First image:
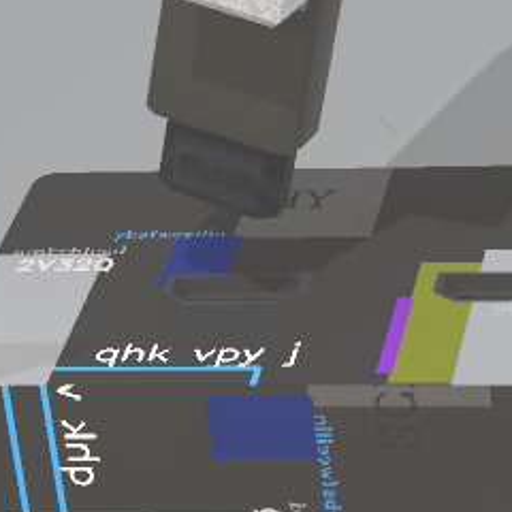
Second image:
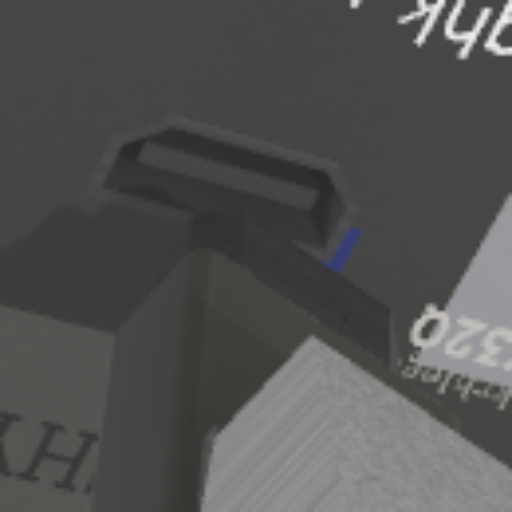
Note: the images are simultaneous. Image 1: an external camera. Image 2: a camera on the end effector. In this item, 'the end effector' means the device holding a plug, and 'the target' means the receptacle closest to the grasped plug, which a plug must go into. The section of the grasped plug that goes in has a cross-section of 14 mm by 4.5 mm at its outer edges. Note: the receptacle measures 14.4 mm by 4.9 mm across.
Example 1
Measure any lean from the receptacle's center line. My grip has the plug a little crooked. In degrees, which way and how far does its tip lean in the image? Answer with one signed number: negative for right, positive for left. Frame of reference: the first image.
15°
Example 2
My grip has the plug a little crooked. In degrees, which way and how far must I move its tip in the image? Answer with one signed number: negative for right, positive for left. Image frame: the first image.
-15°
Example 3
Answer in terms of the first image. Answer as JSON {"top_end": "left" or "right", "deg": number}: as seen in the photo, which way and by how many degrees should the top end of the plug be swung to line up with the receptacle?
{"top_end": "left", "deg": 15}
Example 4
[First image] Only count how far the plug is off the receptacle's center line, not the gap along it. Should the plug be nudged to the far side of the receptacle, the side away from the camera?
Yes
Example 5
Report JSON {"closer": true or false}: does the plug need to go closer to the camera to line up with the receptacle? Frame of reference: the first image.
{"closer": false}
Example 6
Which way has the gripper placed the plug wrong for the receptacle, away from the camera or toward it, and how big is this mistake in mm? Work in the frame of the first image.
Toward the camera, 1.4 mm.
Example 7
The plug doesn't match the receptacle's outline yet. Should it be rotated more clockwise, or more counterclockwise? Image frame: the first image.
It should be rotated more counterclockwise.
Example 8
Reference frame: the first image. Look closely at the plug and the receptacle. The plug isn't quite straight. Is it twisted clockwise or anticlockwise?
clockwise
